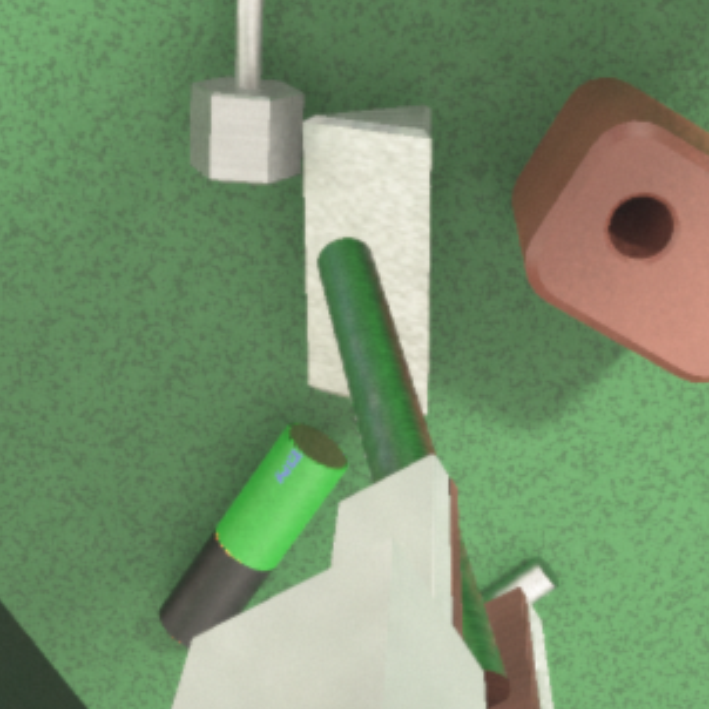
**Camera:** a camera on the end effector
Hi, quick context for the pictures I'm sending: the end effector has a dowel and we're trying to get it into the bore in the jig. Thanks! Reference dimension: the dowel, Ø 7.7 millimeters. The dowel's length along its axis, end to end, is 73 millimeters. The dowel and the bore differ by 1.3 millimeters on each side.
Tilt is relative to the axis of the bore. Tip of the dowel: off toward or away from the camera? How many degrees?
Toward, 19°

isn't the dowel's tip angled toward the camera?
yes

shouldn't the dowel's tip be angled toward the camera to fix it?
no

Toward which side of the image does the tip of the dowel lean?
Left

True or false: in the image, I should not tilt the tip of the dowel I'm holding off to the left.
True

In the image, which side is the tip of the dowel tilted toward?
Left

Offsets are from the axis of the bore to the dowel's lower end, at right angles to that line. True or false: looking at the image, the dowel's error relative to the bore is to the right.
False

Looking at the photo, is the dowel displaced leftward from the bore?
Yes

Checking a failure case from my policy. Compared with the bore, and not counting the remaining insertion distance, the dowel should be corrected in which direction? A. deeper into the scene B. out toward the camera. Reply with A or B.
A

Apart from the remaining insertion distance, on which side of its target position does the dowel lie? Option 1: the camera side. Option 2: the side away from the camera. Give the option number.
1

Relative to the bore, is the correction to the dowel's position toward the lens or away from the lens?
Away from the lens
